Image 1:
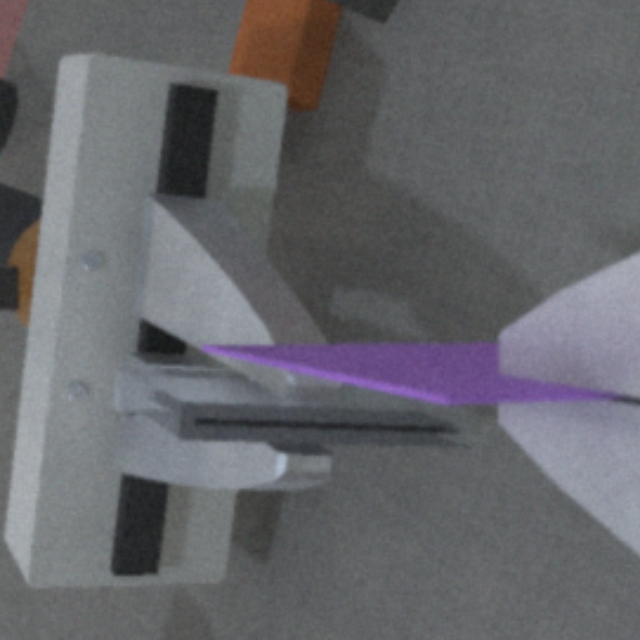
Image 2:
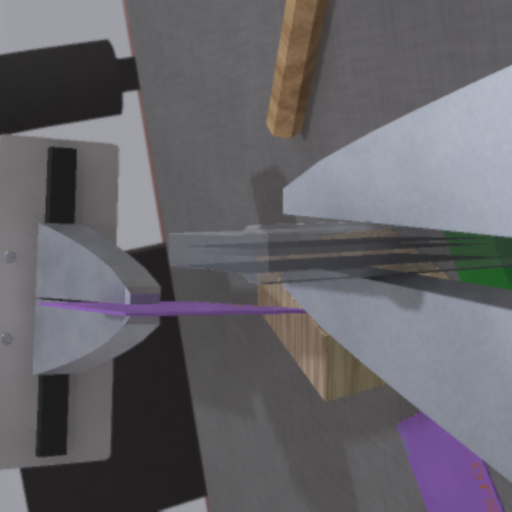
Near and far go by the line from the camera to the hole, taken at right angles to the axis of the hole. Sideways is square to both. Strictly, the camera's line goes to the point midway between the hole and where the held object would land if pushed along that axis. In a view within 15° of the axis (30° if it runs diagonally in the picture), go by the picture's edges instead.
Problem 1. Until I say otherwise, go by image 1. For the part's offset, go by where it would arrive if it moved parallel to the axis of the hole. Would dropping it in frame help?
Yes
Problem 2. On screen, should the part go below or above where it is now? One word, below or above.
below
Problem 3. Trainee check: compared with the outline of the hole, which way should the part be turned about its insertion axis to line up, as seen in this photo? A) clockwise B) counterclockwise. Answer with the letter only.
A
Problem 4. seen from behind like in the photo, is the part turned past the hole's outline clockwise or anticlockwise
anticlockwise
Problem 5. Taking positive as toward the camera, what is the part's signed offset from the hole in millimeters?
+11 mm
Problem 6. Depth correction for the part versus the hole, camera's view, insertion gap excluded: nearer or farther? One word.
farther
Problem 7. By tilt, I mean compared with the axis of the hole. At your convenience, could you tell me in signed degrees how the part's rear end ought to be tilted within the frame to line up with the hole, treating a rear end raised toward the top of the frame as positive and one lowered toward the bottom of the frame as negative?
-3°
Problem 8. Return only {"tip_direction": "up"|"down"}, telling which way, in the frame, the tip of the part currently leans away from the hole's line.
{"tip_direction": "down"}
